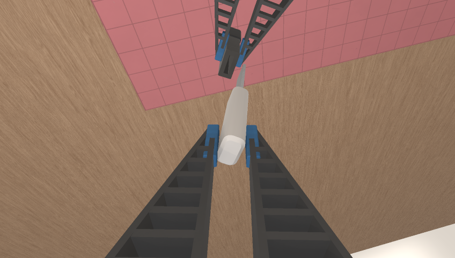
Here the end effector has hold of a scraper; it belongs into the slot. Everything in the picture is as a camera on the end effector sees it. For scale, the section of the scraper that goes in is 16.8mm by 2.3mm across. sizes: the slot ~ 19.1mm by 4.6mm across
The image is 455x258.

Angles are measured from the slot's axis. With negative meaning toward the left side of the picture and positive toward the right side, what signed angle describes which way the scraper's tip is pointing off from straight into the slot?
+4°
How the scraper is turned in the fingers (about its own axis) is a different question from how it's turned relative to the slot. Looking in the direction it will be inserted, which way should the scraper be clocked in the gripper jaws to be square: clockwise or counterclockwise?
Counterclockwise
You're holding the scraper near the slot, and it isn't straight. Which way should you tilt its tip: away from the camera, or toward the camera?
toward
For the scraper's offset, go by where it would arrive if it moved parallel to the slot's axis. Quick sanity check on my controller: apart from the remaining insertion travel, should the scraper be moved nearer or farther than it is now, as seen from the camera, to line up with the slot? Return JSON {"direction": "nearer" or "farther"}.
{"direction": "nearer"}
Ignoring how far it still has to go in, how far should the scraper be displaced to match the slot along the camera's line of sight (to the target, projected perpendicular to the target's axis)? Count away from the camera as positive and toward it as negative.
-3.9 mm
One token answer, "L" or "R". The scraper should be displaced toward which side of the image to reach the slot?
L
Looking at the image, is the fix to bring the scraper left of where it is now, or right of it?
The fix is to bring it left.
